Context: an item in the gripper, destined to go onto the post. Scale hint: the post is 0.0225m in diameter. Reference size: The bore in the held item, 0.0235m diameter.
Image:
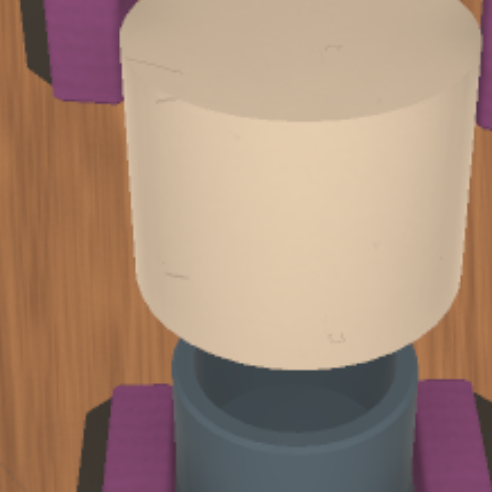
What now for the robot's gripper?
It's lined up and straight, so guide it straight on.
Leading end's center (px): [298, 260]
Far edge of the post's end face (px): [295, 283]
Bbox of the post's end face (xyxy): [176, 283, 413, 446]
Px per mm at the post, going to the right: 11.0
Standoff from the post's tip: 1.11 cm
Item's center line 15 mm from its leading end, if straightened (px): [299, 111]
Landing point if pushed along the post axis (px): [296, 357]
